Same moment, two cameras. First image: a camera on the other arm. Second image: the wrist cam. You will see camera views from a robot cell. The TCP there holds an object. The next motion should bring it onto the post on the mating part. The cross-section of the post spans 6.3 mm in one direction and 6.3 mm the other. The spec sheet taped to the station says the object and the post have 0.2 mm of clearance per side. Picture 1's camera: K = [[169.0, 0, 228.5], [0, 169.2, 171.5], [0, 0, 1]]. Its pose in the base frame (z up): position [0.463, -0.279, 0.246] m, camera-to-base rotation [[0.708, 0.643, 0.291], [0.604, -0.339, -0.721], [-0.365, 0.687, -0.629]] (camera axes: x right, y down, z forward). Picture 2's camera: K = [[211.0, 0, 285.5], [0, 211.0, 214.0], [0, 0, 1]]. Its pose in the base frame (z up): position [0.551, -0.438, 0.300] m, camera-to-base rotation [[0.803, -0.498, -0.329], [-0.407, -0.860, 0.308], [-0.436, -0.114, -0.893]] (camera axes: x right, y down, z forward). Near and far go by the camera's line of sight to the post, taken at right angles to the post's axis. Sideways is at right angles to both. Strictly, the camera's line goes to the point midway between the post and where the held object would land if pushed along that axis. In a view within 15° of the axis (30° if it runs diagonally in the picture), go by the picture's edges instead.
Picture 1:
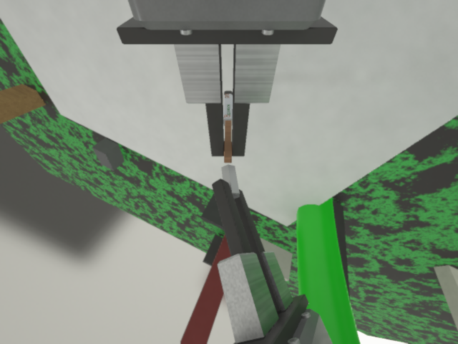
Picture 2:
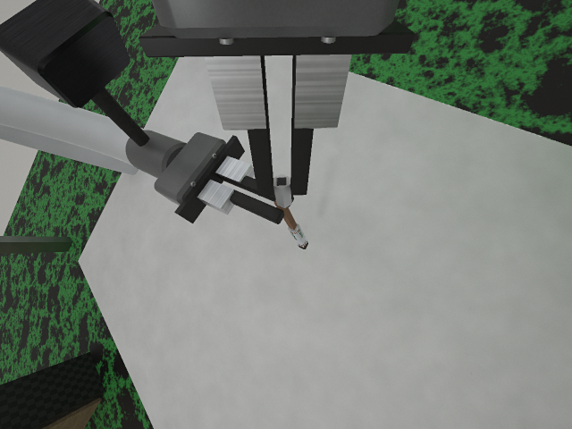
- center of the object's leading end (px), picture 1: x=228, y=168
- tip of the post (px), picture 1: x=227, y=161
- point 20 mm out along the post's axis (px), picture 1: x=227, y=180
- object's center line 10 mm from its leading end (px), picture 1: x=229, y=178
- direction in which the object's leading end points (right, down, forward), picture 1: [-0.12, -0.84, 0.54]
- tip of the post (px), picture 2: x=278, y=200
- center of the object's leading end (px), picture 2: x=284, y=201
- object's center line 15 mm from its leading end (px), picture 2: x=282, y=190
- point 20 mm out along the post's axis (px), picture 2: x=270, y=186
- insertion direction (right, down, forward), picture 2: [0.25, 0.43, 0.87]
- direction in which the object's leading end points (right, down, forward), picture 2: [0.07, 0.48, 0.87]
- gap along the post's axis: 2 mm
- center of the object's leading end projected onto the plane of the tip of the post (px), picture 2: x=285, y=202
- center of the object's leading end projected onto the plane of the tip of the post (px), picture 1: x=228, y=166

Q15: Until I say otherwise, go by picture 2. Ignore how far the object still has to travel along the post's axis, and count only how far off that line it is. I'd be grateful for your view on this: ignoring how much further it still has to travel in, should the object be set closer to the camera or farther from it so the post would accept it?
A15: farther

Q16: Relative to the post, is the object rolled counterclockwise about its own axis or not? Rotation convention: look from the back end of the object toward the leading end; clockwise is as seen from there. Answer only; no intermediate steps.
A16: yes

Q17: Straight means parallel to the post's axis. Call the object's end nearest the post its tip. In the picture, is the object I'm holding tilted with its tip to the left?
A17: Yes

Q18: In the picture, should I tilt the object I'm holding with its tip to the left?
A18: No
